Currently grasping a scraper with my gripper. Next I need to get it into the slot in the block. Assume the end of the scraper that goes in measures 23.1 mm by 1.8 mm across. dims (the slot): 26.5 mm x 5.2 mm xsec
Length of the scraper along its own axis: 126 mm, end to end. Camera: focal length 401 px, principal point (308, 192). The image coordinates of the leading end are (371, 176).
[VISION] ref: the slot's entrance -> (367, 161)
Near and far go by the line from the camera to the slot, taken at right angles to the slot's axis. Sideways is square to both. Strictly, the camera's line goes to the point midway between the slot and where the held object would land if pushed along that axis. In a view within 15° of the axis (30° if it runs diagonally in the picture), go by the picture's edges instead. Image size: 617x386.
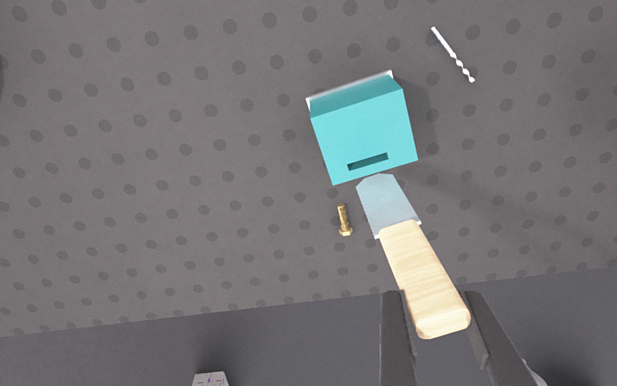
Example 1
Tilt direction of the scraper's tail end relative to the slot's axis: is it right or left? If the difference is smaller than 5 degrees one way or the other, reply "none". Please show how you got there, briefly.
Leading end at (371, 176)
50 mm back along its center line: (391, 216)
If it were straight, that would be at (386, 218)
The difference has a component of 5.1 px right
At about 1.99 px/mm, that's 5.1 / 1.99 = 2.6 mm
Its tail end leans asin(2.6 / 50) = 3° that way, so its leading end points left
Final answer: none

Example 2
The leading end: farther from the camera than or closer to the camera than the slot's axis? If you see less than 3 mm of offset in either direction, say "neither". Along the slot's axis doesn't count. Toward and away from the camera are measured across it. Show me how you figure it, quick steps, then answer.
Leading end at (371, 176), slot at (367, 161)
Gap along the axis ≈ 11.1 mm
Pushed straight in, it lands at (369, 169)
Its miss has a component of 7.4 px farther from the camera
Scale that way ≈ 1.41 px/mm
Offset = 7.4 / 1.41 = 5.2 mm
Final answer: Farther

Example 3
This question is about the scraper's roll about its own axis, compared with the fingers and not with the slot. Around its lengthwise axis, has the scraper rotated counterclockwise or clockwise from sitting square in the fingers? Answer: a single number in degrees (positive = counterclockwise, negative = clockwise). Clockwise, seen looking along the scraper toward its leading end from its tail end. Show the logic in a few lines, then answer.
Across its leading end, its midline runs from (364, 179) to (379, 174)
Square in the fingers, that would run from (364, 177) to (379, 176)
So it's rolled about 17° counterclockwise
Final answer: 17
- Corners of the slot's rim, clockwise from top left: (346, 164), (387, 152), (388, 159), (348, 171)
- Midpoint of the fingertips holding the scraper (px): (430, 295)
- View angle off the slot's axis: 25 degrees
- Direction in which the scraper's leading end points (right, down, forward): [-0.06, -0.45, 0.89]
